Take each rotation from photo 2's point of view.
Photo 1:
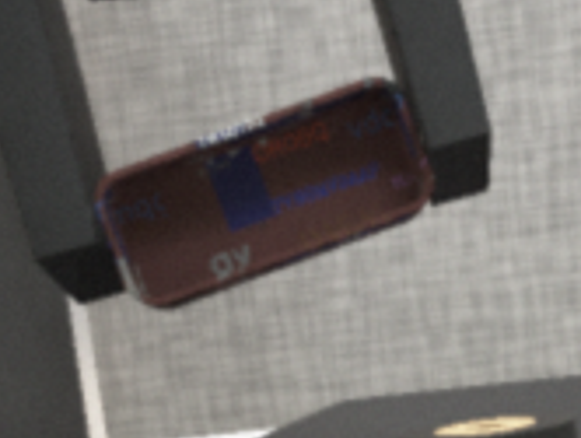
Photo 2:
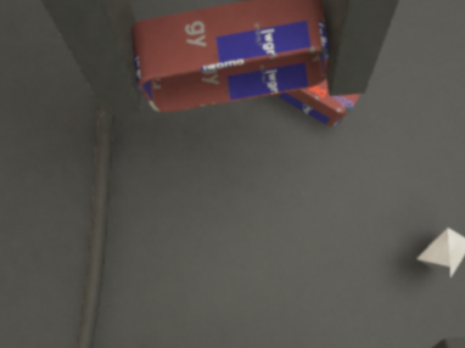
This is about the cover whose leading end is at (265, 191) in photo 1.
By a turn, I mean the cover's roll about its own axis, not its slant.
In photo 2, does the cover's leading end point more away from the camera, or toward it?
Toward
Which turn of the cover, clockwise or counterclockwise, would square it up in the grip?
Clockwise
